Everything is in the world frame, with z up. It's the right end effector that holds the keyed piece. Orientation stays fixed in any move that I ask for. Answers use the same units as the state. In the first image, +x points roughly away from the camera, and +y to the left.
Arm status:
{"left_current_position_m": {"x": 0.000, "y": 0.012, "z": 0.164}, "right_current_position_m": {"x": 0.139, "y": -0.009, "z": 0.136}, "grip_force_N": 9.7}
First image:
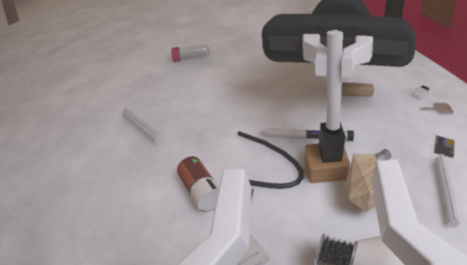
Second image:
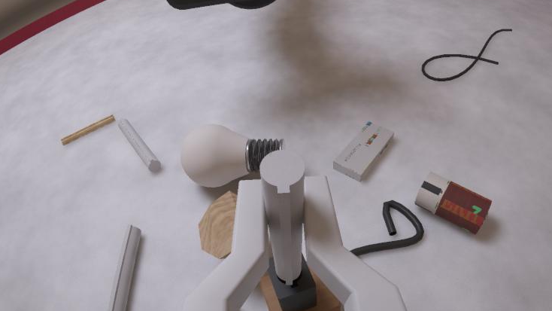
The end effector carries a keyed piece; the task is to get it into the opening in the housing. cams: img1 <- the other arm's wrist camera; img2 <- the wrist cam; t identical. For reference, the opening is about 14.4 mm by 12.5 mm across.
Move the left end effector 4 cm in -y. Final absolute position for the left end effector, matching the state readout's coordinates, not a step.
{"x": 0.000, "y": -0.028, "z": 0.164}
